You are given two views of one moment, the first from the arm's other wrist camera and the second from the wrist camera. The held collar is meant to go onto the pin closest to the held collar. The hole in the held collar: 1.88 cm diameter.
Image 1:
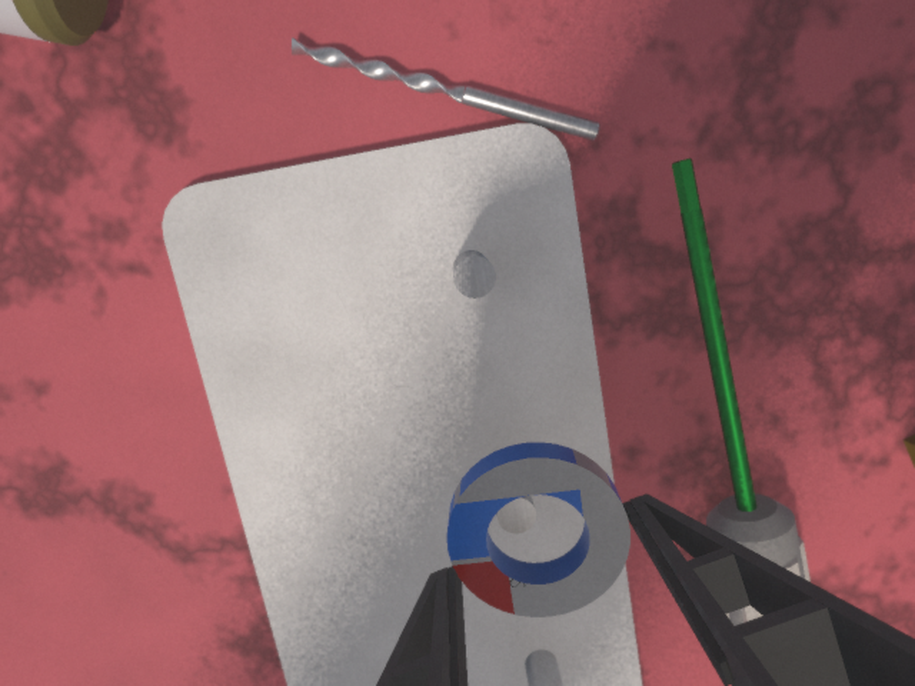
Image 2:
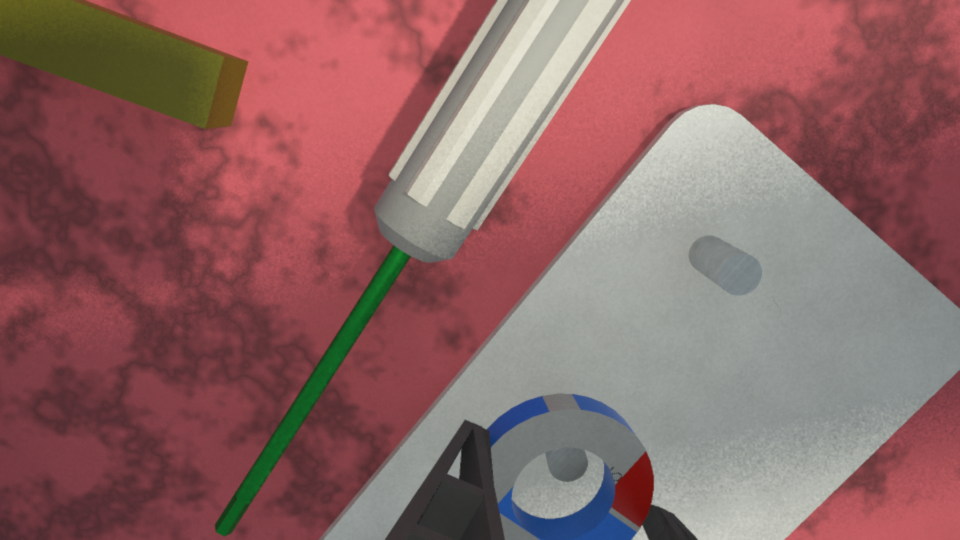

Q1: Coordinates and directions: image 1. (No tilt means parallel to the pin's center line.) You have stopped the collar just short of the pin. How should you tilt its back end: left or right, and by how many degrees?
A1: Right, 5°

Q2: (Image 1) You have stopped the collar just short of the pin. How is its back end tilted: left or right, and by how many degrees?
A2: Left, 5°

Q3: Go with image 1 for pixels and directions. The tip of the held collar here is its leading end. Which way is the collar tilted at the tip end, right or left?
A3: Right

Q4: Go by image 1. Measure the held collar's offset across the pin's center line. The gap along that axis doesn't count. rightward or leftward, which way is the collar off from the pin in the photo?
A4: rightward

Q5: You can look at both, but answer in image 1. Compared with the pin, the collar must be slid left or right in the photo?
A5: Left

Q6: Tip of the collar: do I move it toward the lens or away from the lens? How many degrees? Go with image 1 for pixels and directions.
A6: Away from the lens, 3°

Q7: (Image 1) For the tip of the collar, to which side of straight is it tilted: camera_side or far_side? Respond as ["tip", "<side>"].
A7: ["tip", "camera_side"]

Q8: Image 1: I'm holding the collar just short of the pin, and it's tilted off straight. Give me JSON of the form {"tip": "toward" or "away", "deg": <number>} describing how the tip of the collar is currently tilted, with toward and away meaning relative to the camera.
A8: {"tip": "toward", "deg": 3}

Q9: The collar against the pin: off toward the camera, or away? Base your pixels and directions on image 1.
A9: toward the camera
